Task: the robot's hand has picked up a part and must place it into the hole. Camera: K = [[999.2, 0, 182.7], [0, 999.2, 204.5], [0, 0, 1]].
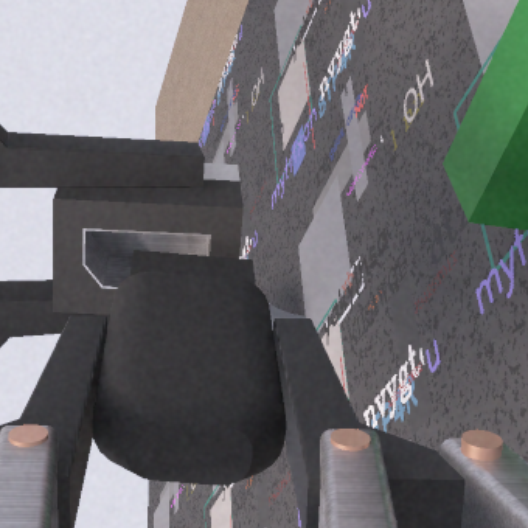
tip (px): (190, 279)
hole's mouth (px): (146, 261)
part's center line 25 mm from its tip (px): (190, 347)
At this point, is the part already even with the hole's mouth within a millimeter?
yes
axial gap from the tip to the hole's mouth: 0.1 cm
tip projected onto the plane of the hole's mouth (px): (190, 278)
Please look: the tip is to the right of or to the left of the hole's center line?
right
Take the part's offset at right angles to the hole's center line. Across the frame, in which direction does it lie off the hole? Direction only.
right
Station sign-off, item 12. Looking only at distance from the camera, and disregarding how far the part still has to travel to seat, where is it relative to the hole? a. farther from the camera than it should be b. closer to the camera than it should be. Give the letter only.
a
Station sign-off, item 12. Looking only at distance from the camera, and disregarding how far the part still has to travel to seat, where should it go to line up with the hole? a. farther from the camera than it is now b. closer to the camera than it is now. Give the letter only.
b
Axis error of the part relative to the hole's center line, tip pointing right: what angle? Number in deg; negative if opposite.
0
